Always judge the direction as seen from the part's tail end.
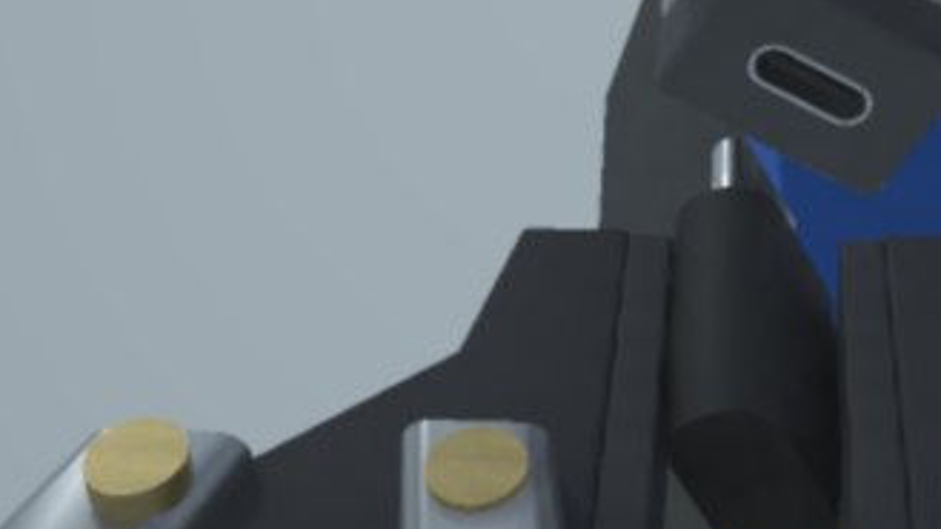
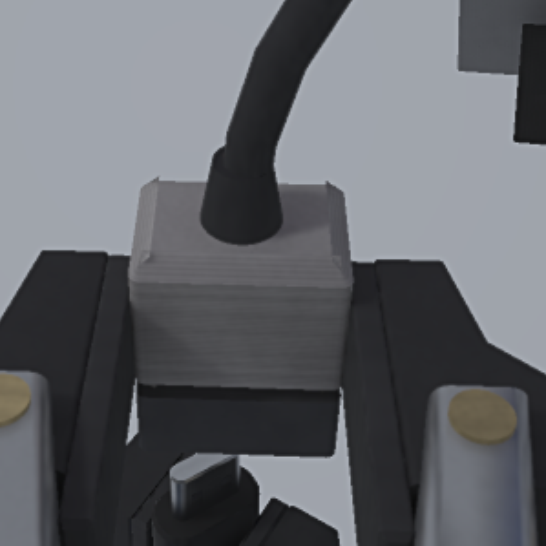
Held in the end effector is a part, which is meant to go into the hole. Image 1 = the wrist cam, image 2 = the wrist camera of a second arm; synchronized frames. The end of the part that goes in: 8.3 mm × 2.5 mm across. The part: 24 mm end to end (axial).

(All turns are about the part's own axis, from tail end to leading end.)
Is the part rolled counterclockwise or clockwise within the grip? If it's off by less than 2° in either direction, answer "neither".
Counterclockwise
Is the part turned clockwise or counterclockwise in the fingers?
Counterclockwise
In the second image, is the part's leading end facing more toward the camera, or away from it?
Toward
